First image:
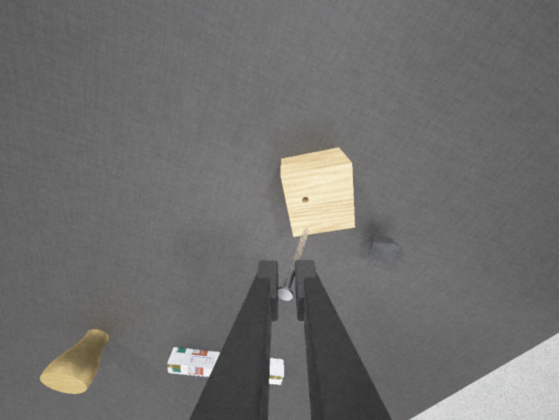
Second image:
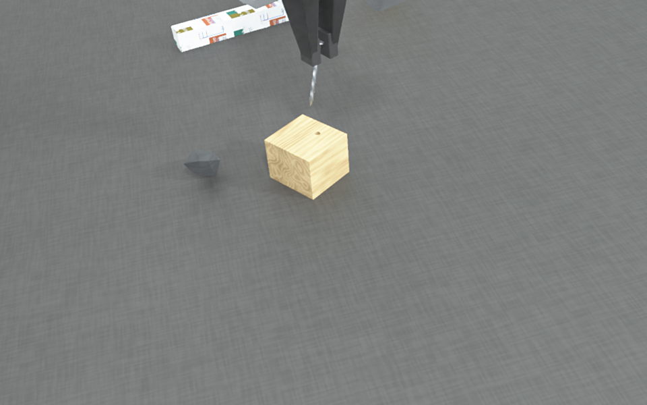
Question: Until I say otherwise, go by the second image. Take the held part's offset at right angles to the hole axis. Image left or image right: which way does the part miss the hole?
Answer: Image left
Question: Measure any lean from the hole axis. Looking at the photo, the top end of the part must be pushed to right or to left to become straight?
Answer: left
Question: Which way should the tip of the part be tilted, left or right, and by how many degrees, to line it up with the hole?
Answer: Right, 13 degrees
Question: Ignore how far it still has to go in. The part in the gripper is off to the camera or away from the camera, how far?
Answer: Away from the camera, 4.6 mm.
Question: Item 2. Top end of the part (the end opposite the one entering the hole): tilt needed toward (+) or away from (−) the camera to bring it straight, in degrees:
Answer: 10°
